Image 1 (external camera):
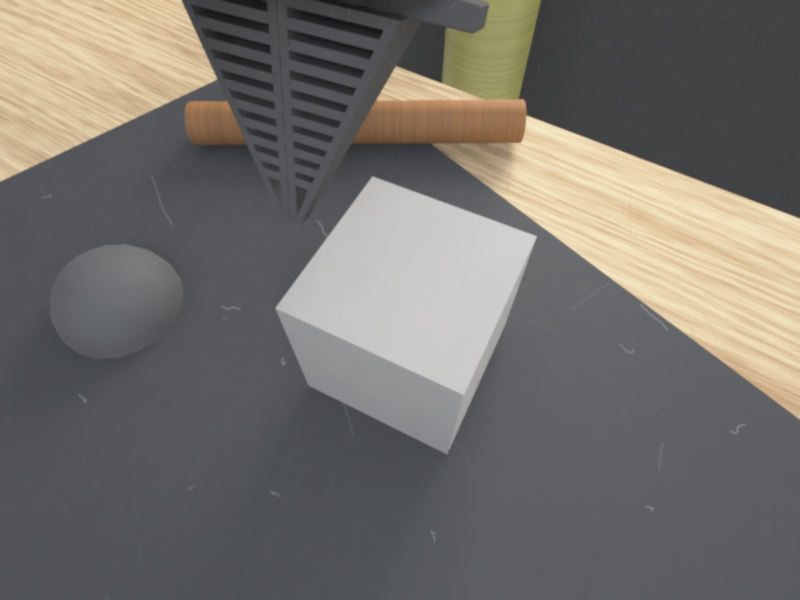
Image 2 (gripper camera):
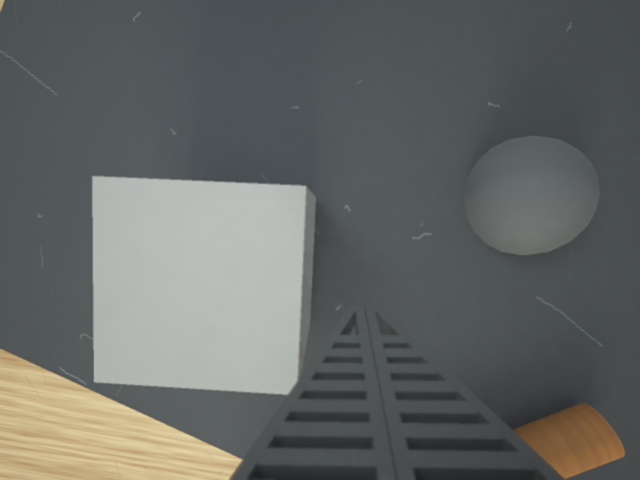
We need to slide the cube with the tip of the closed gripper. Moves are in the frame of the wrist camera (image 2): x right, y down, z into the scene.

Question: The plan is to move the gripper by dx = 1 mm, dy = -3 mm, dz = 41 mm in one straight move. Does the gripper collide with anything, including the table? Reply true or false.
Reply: true
